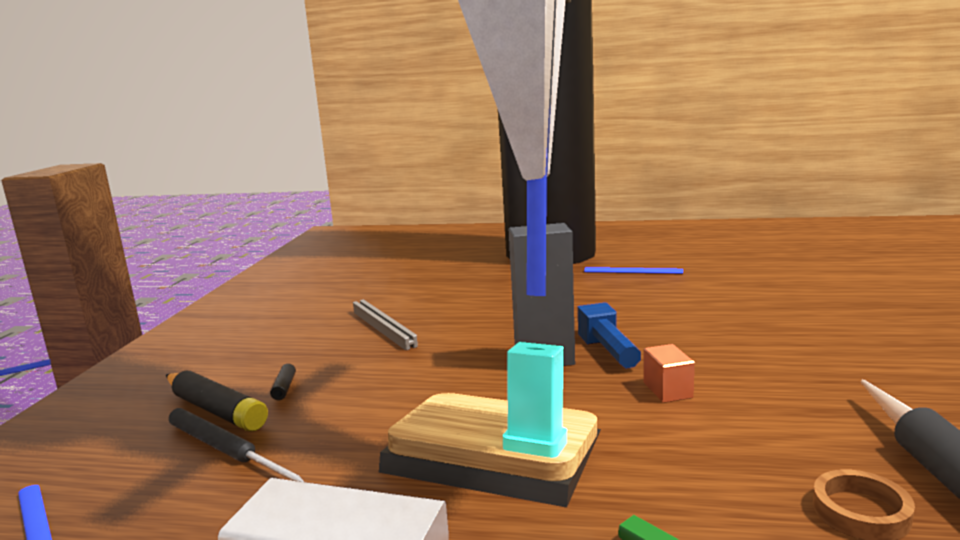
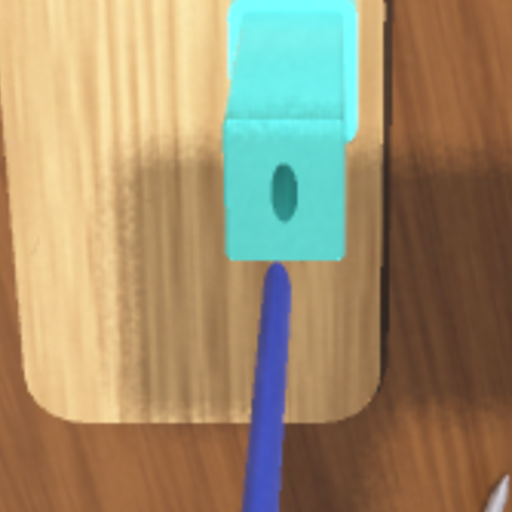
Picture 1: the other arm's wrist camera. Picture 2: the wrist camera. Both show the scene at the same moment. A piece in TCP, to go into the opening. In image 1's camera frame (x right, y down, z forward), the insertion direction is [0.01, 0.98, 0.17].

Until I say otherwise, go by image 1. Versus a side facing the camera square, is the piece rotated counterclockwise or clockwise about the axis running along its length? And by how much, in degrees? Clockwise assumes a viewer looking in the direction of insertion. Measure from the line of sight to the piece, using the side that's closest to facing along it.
17° clockwise
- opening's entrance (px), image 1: (535, 348)
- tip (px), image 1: (536, 295)
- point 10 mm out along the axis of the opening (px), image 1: (535, 324)
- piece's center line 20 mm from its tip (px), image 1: (536, 245)
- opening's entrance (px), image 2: (284, 192)
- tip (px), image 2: (277, 294)
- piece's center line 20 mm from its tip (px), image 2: (267, 414)
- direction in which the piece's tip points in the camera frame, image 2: [0.00, -0.33, 0.95]
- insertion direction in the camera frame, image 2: [0.00, -0.33, 0.95]
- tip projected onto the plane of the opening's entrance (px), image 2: (284, 192)
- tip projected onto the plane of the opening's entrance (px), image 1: (535, 348)
